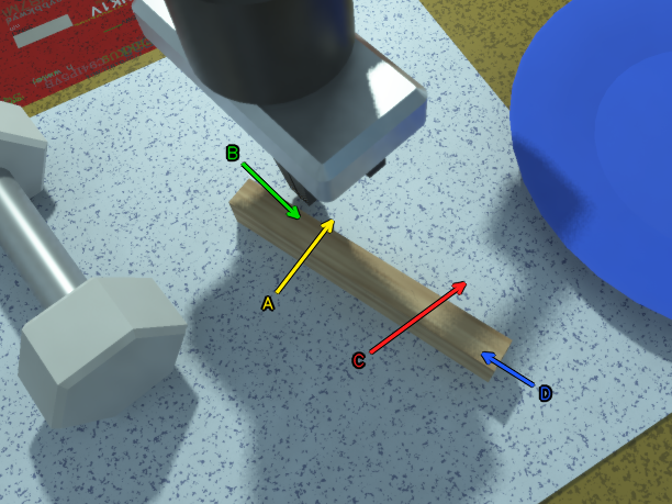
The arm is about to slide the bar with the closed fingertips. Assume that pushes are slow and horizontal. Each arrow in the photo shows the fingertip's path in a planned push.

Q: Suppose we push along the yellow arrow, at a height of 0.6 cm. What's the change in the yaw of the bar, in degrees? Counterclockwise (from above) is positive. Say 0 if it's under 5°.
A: -23
